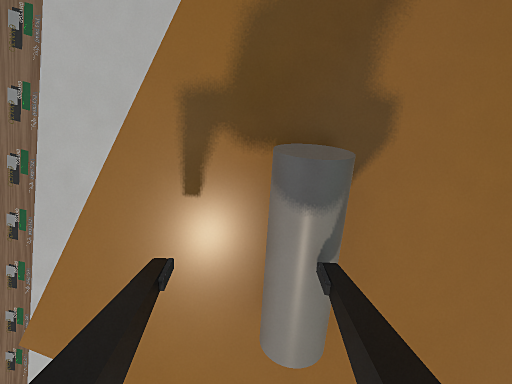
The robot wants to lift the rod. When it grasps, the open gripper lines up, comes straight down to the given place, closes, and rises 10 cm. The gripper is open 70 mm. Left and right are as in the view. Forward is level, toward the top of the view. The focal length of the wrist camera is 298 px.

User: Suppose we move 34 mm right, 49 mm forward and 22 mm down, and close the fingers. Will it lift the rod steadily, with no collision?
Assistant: Yes

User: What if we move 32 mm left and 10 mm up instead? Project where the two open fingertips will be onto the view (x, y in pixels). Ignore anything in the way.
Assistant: (97, 275) and (250, 279)

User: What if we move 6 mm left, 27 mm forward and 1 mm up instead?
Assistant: (154, 213) and (307, 218)

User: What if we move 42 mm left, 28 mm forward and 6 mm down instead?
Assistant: (82, 205) and (230, 210)

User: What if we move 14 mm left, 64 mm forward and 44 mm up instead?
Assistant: (63, 151) and (313, 160)

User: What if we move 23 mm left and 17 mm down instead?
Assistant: (139, 246) and (268, 250)
